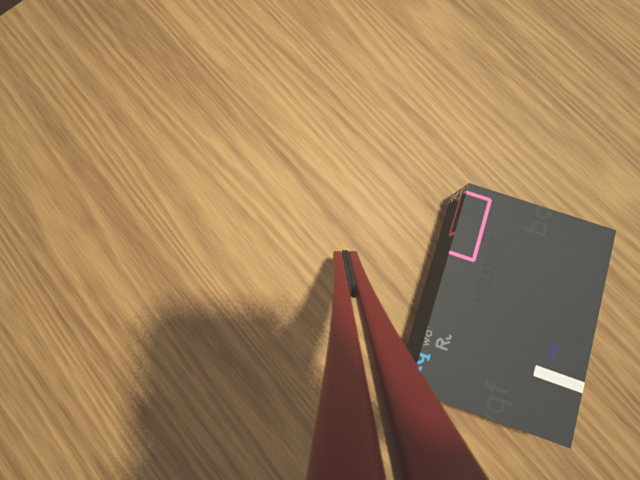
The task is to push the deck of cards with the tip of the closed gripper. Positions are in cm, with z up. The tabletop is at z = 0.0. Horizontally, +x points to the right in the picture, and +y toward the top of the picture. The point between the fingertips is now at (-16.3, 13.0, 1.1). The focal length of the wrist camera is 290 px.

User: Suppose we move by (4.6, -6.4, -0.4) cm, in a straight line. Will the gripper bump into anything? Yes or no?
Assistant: Yes
